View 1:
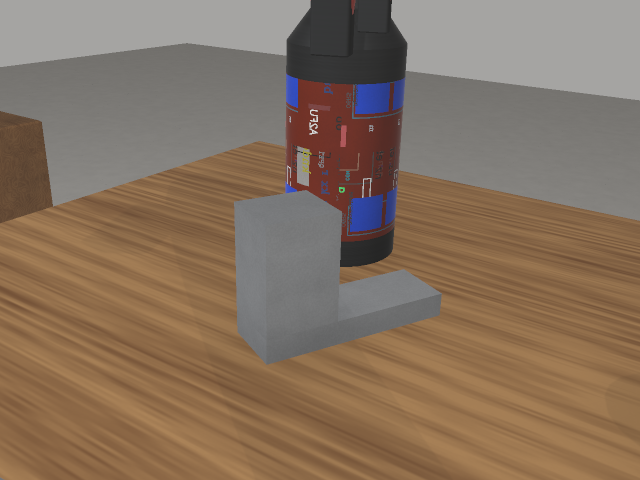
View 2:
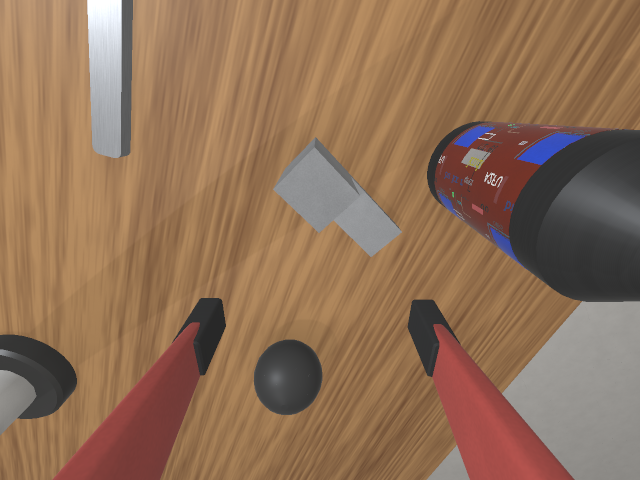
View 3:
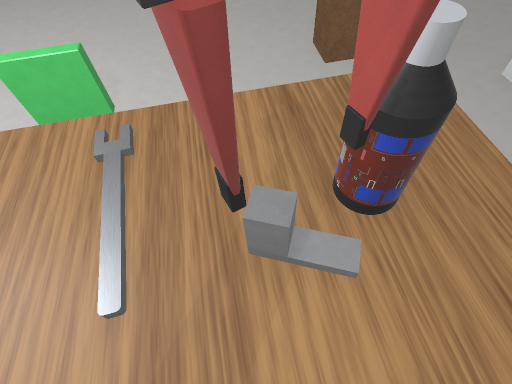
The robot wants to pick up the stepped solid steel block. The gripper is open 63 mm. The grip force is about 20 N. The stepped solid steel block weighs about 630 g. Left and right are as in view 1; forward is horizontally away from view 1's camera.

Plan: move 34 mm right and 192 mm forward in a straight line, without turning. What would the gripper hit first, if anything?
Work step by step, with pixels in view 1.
Path of the gripper's tip: (355, 42) to (395, 4)
Height above the table: 127 mm to 127 mm
After 58 mm, a finger hits the bottle at (375, 16).
Answer: The bottle
